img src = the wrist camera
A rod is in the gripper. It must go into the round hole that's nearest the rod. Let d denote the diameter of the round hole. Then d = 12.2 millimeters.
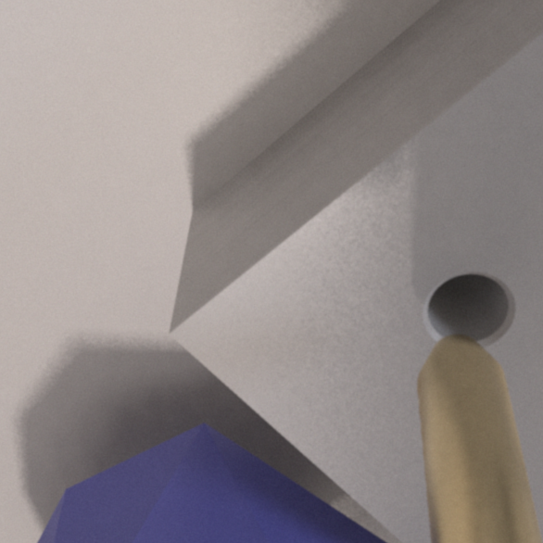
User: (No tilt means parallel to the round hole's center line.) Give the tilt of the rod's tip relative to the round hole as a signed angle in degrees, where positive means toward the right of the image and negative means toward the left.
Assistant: +3°
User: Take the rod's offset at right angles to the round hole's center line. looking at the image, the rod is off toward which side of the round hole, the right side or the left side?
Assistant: the left side
